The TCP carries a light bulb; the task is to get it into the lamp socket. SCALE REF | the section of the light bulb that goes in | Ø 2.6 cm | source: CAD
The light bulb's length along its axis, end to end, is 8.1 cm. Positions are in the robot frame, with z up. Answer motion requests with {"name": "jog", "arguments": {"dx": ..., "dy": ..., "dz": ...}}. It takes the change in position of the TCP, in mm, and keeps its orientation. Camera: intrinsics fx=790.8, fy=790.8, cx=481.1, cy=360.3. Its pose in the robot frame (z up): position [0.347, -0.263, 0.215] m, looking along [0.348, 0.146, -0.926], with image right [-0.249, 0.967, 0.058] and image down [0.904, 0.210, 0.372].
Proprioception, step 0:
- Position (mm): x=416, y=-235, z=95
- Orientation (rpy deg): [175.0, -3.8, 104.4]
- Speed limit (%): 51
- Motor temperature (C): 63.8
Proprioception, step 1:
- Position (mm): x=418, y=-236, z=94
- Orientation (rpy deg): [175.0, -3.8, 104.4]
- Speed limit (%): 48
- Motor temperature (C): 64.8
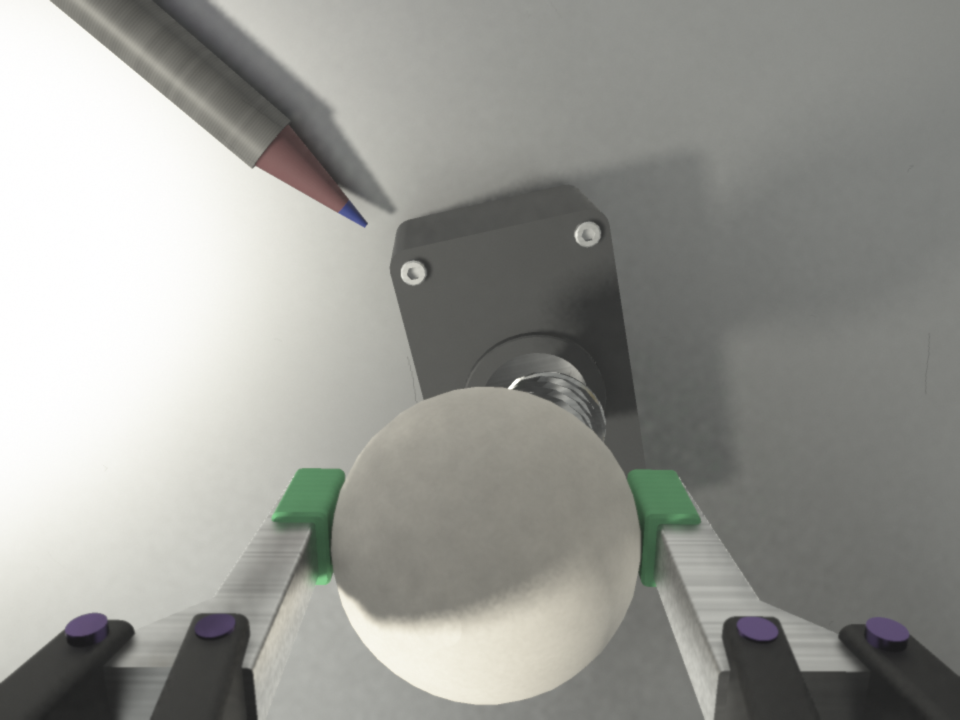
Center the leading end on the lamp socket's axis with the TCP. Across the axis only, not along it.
{"name": "jog", "arguments": {"dx": 3, "dy": -1, "dz": 0}}
